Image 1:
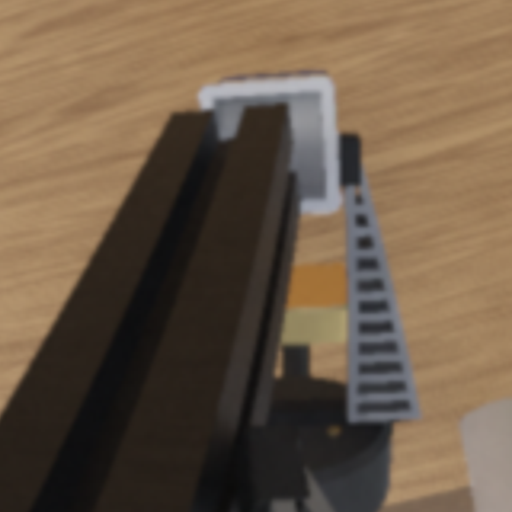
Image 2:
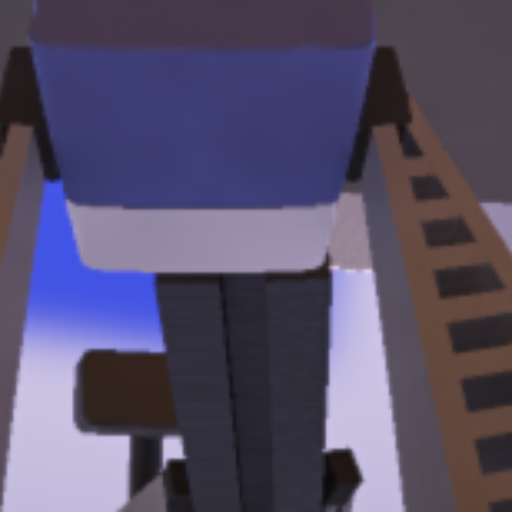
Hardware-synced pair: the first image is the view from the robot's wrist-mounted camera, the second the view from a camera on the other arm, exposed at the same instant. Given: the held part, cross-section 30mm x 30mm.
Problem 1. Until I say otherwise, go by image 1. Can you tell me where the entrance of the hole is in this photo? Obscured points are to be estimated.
[270, 148]
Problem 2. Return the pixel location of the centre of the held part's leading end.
[237, 161]
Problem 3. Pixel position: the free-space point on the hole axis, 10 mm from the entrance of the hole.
[268, 154]
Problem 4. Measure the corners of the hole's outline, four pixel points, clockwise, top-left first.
[212, 98], [320, 90], [327, 199], [219, 205]
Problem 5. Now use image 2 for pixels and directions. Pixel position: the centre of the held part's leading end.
[243, 225]
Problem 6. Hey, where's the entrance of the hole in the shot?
[202, 176]
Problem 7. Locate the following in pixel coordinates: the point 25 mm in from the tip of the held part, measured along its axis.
[248, 308]
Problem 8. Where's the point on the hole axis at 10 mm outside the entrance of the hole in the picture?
[202, 204]
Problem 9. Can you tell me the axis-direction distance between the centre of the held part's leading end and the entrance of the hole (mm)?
17.5
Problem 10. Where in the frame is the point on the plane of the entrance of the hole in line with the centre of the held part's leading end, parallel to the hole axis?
[247, 177]
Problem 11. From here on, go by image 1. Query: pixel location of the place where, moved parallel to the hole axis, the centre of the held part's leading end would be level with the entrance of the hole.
[243, 151]
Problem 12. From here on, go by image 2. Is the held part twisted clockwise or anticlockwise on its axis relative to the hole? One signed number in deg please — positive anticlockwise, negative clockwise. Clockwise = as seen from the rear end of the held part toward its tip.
2.2
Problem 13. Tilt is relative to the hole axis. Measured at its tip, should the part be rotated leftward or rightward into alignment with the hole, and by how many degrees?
Rightward, 4.7°
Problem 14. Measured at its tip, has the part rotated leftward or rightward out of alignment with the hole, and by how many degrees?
Leftward, 4.7°
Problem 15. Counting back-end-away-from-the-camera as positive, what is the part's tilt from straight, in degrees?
-17.0 degrees
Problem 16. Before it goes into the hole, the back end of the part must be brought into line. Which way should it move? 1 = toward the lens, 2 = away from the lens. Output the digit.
2
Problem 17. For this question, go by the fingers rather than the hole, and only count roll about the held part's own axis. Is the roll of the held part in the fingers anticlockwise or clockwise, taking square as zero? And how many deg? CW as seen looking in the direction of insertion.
11.8° anticlockwise
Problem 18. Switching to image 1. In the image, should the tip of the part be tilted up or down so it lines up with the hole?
down
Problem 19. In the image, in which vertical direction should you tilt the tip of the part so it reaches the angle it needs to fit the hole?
Down
